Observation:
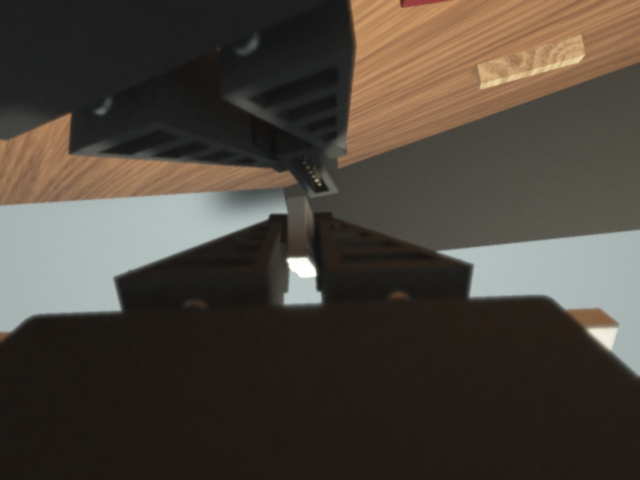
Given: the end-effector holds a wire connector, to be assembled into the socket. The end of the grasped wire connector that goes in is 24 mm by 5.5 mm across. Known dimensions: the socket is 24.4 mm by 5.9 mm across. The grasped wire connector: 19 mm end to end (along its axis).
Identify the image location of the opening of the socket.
(311, 176)

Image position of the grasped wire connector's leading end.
(303, 210)

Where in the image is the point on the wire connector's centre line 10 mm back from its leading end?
(303, 240)

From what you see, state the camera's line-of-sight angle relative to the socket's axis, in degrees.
60

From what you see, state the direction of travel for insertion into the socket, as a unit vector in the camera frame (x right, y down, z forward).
[-0.05, -0.93, 0.38]

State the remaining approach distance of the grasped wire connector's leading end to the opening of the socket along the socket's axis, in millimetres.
10.4 mm

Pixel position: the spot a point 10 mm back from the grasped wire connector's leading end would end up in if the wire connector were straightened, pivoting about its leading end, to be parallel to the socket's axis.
(303, 239)

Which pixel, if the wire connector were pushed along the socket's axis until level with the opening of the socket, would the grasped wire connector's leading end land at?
(302, 182)

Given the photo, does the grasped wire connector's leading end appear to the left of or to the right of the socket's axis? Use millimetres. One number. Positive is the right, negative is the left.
-3.0

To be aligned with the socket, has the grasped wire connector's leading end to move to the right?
yes

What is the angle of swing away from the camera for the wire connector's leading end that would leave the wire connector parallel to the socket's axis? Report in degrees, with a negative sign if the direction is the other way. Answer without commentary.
4

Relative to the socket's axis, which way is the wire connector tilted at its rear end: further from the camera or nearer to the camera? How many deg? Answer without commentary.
4 deg further

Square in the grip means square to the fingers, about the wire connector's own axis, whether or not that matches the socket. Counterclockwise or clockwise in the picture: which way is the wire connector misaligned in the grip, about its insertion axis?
counterclockwise

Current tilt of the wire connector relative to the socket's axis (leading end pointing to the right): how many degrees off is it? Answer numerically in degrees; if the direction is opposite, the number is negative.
1

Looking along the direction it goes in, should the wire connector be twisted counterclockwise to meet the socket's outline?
Yes.

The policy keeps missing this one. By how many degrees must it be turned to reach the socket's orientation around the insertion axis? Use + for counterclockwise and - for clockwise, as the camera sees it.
11°

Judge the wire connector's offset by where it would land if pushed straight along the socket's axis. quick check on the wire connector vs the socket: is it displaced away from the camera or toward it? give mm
away from the camera, 4.1 mm

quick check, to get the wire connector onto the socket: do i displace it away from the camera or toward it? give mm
toward the camera, 4.1 mm
